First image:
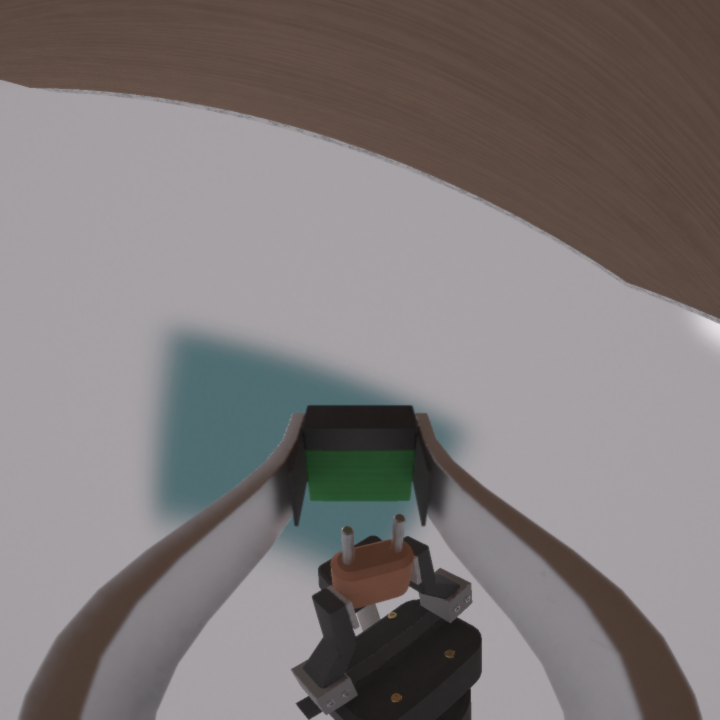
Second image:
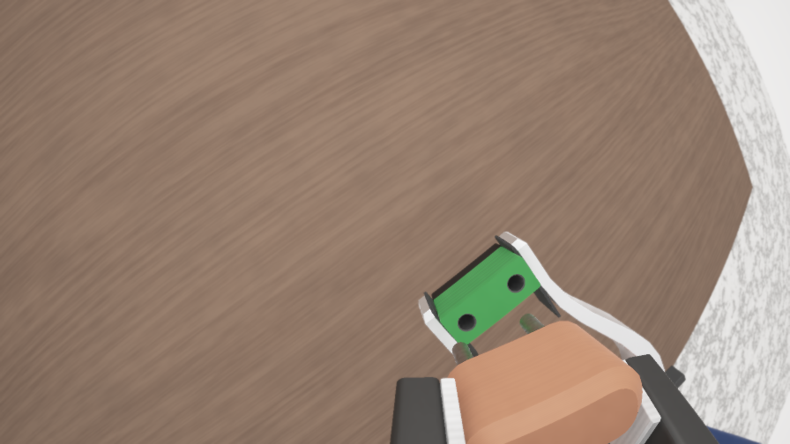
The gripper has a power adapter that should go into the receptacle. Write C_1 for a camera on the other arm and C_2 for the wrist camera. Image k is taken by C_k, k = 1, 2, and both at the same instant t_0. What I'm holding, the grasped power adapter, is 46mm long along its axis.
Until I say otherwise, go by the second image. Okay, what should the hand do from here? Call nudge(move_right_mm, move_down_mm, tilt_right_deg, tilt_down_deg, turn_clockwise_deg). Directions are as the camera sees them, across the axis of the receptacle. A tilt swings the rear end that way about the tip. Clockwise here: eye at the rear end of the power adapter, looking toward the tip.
nudge(3.6, -3.2, 0, 0, -17)
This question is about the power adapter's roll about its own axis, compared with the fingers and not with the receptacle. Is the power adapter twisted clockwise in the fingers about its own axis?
no
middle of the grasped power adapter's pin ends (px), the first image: (374, 523)
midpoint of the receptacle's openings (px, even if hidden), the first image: (359, 488)
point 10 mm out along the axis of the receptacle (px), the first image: (359, 509)
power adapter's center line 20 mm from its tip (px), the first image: (372, 557)
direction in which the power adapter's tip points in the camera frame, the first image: [0.00, -0.92, -0.40]
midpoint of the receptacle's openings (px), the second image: (491, 303)
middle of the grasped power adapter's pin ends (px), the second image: (493, 335)
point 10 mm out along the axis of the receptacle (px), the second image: (500, 314)
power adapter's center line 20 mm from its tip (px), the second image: (517, 369)
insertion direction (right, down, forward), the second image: [-0.01, -0.10, 1.00]
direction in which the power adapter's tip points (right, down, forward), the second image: [-0.01, -0.10, 1.00]
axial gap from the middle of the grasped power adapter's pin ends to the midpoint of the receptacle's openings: 16.9 mm
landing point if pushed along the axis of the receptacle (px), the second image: (479, 313)
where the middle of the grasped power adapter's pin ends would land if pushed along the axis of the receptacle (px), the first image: (375, 488)
